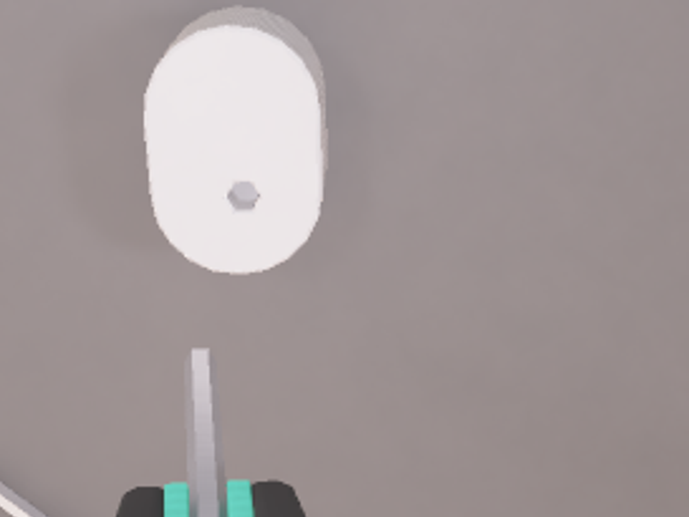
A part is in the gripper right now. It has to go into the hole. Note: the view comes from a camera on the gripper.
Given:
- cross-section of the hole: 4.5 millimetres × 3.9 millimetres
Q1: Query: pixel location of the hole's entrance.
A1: (242, 197)
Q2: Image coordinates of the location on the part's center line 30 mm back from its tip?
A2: (207, 491)
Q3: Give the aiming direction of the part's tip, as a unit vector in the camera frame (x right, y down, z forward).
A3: [0.01, -0.54, 0.84]
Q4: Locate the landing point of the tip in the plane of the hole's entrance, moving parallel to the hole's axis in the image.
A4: (231, 260)
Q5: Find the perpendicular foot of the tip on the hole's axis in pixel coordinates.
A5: (212, 290)
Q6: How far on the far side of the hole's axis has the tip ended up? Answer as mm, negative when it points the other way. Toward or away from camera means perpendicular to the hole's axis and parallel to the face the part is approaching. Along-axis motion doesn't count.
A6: 9
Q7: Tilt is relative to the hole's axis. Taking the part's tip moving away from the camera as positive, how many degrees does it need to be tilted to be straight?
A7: -3.1°
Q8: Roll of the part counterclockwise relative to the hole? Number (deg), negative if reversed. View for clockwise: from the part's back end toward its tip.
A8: -1.8
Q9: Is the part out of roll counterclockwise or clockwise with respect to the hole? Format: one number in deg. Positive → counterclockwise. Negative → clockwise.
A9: -1.8
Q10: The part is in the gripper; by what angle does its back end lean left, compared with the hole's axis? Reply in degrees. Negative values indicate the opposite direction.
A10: -8.7
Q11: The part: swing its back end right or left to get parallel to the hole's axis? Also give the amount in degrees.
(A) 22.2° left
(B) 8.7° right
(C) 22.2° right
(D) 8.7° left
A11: D
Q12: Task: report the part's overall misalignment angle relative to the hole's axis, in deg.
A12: 9.2°
